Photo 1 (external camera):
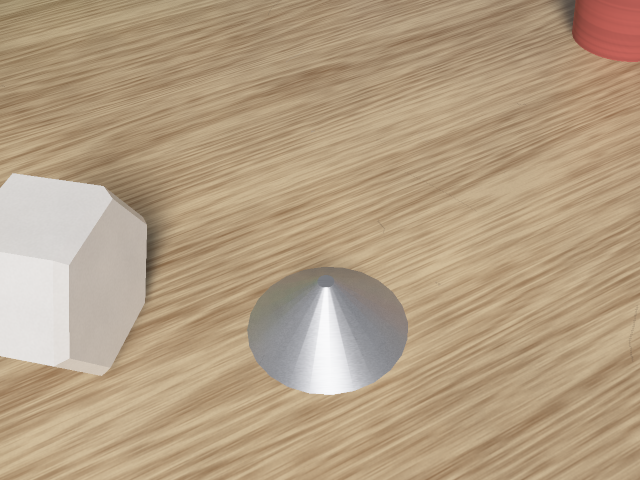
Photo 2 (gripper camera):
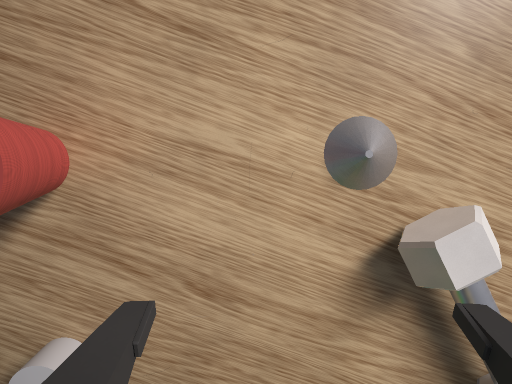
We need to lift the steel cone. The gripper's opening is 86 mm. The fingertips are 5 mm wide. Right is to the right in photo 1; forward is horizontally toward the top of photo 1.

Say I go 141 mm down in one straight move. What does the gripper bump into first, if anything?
Nothing
